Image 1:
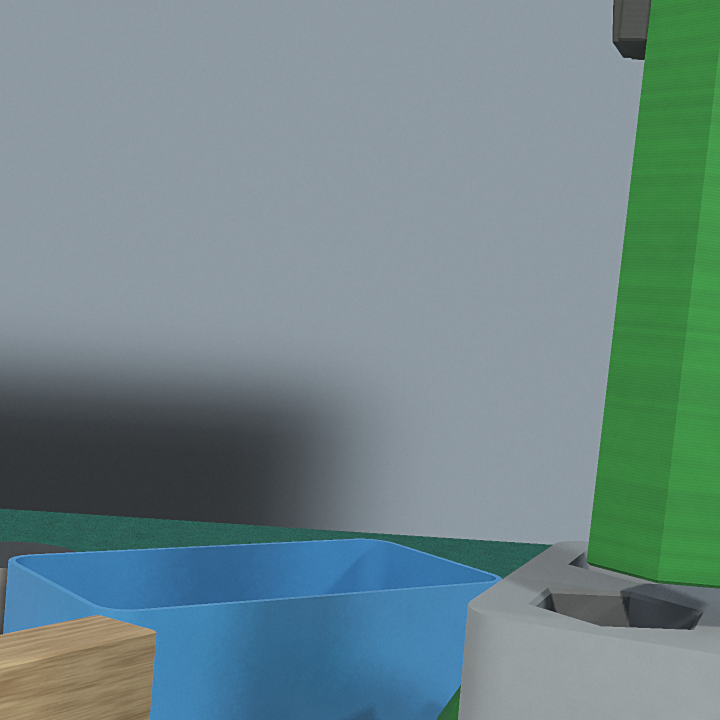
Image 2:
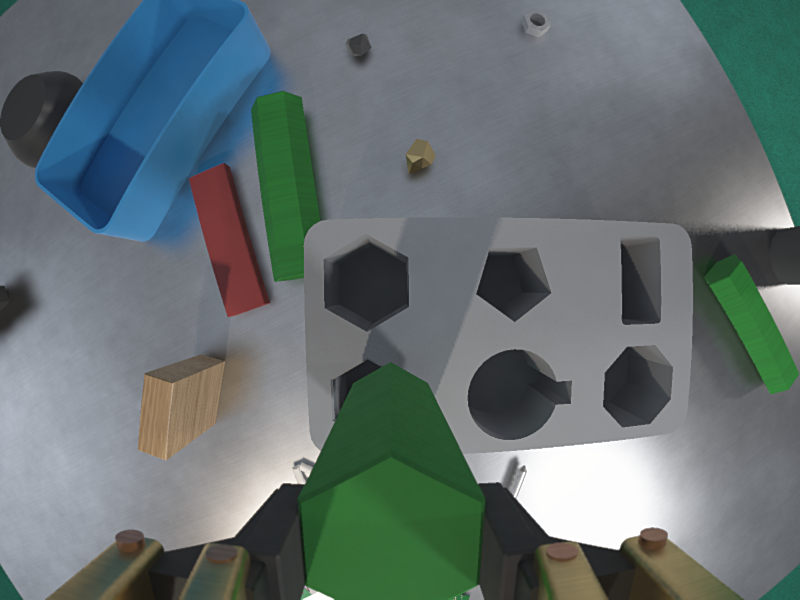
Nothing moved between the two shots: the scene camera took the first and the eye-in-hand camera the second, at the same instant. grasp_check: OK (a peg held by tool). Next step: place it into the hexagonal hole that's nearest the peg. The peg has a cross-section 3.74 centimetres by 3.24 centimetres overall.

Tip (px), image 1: (669, 572)
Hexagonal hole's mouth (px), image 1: (616, 607)
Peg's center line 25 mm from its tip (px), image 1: (683, 455)
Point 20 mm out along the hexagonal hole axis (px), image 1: (625, 515)
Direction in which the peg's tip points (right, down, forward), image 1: [-0.11, 0.99, 0.01]
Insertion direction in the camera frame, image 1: [-0.08, 1.00, 0.03]
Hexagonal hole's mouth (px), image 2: (368, 399)
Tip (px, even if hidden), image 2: (390, 403)
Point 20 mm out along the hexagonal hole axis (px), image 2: (365, 411)
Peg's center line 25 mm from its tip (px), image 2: (390, 417)
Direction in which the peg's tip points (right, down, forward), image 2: [-0.02, 0.01, 1.00]
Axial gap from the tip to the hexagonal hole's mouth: 9 mm
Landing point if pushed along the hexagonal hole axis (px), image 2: (391, 398)
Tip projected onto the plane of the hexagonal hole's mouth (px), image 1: (665, 614)
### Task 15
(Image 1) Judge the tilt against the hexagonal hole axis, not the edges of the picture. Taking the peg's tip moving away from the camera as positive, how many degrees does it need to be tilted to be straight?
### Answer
2°
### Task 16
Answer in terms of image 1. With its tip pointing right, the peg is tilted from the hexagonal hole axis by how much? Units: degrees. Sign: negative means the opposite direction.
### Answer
-1
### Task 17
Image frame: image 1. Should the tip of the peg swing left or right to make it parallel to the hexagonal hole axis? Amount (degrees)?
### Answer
1° right
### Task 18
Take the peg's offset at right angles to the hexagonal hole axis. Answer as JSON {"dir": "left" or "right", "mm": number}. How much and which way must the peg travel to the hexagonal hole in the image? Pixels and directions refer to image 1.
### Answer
{"dir": "left", "mm": 10}
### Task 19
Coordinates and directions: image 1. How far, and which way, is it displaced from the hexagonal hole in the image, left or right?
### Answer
10 mm right
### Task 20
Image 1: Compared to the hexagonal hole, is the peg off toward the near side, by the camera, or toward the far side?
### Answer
Toward the near side, 1 mm.
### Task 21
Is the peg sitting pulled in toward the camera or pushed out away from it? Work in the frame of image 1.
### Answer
Pulled in toward the camera, 1 mm.
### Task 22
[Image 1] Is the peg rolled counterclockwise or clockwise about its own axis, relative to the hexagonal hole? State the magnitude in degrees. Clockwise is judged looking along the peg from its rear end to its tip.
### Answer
1° clockwise
